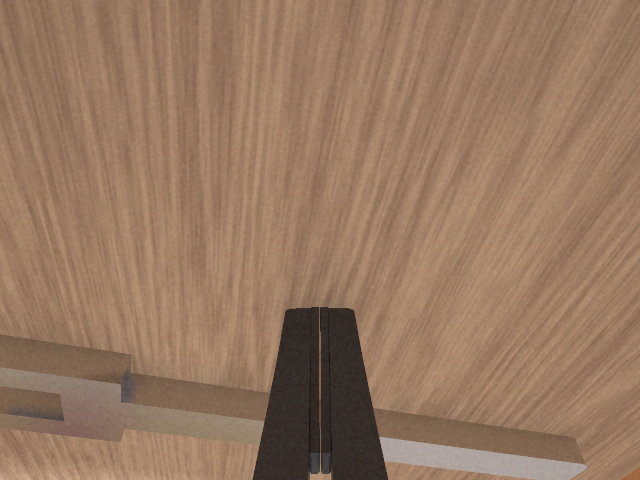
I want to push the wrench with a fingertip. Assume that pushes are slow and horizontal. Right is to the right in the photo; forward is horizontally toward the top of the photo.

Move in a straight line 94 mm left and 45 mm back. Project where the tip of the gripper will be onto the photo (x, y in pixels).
(43, 402)

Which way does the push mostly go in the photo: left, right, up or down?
left

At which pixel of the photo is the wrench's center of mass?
(289, 422)

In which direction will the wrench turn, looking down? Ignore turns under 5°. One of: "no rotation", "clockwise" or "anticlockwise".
anticlockwise
